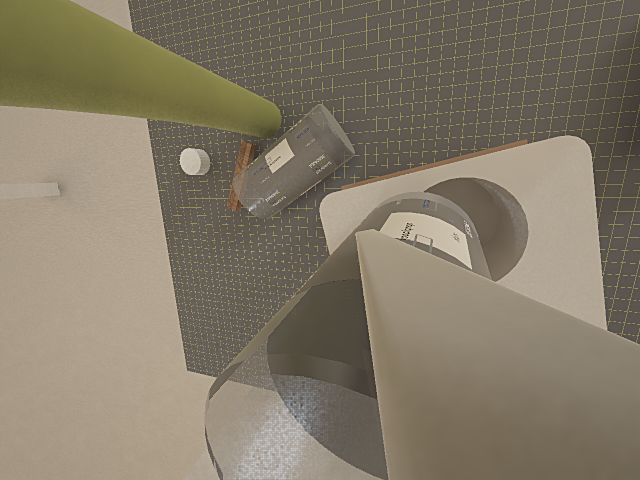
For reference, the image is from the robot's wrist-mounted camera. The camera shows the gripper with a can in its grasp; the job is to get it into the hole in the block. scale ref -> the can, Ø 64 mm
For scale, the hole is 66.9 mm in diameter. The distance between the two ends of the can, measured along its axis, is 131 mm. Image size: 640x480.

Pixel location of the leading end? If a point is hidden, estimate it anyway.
(414, 246)

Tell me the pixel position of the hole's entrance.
(459, 236)

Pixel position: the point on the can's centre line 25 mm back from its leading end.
(410, 264)

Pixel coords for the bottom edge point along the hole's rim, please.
(453, 289)

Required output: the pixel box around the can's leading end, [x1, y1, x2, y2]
[363, 194, 473, 292]

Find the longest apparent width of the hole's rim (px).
128

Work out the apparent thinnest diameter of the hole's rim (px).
112

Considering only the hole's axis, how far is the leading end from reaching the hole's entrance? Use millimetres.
Can't tell exactly when looking along the axis: probably 3 to 22 mm. A look from the side would settle it.

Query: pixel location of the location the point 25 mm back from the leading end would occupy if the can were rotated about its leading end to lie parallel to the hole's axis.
(415, 259)

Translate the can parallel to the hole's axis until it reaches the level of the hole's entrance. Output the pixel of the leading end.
(414, 242)

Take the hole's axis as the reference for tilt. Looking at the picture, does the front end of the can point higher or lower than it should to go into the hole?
higher

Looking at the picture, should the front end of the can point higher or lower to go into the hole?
lower

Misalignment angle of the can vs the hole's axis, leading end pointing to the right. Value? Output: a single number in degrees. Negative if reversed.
+5

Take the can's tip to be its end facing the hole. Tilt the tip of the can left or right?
Left

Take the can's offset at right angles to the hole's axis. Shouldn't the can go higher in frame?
Yes

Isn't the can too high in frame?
No

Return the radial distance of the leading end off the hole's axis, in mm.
25
